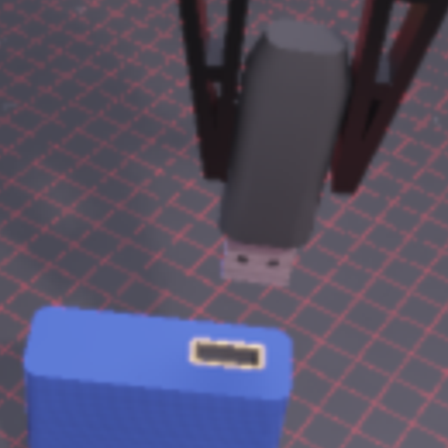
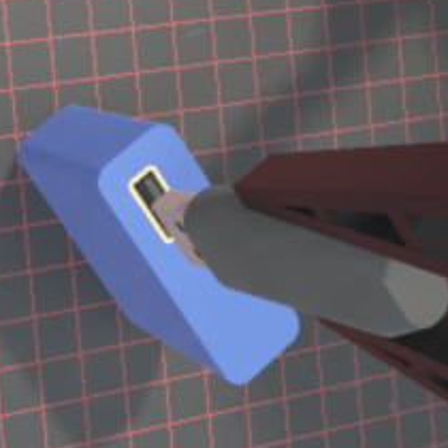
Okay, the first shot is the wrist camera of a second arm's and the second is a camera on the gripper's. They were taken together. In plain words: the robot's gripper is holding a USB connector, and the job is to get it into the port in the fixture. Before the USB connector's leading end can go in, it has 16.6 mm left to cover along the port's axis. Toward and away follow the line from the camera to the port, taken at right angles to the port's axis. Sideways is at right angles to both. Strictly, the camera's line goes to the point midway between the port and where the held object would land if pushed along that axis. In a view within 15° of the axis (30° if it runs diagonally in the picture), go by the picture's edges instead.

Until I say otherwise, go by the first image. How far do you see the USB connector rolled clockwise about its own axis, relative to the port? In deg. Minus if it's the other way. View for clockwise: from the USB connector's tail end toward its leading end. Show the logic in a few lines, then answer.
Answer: Across its leading end, its midline runs from (220,269) to (287,278)
Matched to the port, that would run from (220,269) to (287,278)
So it's rolled about 0°
Answer: 0

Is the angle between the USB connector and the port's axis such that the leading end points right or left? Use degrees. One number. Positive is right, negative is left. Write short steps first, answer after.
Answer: Leading end at (253,274)
50 mm back along its center line: (305,39)
If it were straight, that would be at (293,23)
The difference has a component of 13.7 px right
At about 6.99 px/mm, that's 13.7 / 6.99 = 2.0 mm
Its tail end leans asin(2.0 / 50) = 2° that way, so its leading end points left
Answer: -2

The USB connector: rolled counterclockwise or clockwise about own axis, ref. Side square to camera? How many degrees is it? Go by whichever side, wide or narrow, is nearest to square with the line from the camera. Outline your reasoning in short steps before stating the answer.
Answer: Across its leading end, its midline runs from (220,269) to (287,278)
Square to the camera, that would run from (220,266) to (286,281)
So it's rolled about 6° counterclockwise
Answer: Counterclockwise, 6°

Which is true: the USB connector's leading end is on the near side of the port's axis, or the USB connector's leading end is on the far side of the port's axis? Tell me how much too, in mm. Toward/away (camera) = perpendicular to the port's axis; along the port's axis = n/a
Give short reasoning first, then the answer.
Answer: The first image: leading end at (253,274), port at (227,354)
The second image: leading end at (179,226), port at (159,204)
Let g be the gap along the axis, d the offset away from the first image's camera, and s the offset to the right in the first image
s ≈ 2.5 mm
In the first image it looks 14.8 mm out along the axis: 0.68 g + 0.74 d - 0.01 s = 14.8
In the second image it looks 4.0 mm out along the axis: 0.5 g - 0.53 d - 0.69 s = 4.0
Solving: g = 16.6 mm, d = 4.8 mm
Answer: Far side, 4.8 mm

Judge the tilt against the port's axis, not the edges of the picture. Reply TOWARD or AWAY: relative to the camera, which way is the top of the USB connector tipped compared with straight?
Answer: TOWARD

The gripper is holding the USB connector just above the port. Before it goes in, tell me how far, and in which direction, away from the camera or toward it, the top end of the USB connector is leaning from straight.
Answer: 4 degrees, toward the camera

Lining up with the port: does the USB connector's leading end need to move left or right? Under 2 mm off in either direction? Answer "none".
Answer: Left

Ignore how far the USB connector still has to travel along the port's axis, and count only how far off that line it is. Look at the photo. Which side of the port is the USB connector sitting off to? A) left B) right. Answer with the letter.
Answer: B
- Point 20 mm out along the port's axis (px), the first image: (238,276)
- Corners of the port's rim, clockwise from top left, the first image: (195,341), (260,348), (259,367), (193,360)
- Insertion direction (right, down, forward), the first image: [-0.06, 0.68, 0.73]
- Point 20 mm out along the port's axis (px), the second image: (221,226)
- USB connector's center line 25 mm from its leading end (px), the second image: (277,249)
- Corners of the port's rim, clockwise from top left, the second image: (131,185), (151,168), (187,223), (168,240)
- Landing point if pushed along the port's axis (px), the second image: (131,208)
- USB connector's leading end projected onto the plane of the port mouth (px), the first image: (243,337)

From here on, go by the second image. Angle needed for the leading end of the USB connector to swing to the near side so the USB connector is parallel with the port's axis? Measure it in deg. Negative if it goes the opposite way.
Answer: -1
